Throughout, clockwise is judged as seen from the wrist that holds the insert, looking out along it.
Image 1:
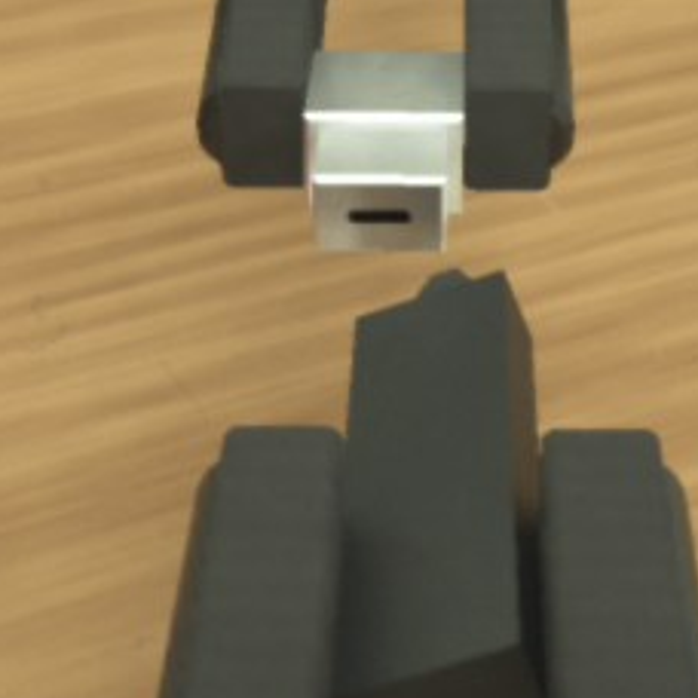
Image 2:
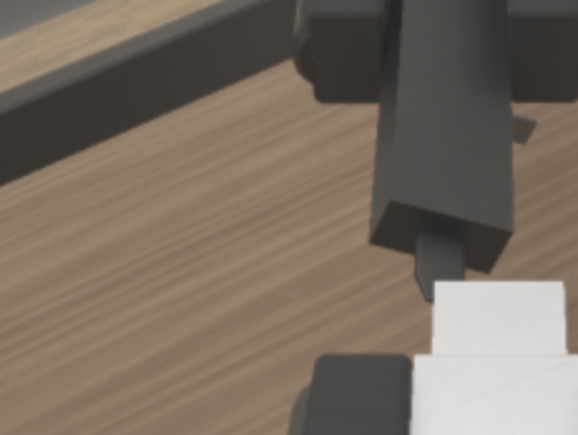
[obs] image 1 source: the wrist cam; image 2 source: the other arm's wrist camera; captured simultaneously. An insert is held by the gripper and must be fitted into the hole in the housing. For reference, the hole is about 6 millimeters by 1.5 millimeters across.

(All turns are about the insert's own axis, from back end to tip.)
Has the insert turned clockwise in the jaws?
No
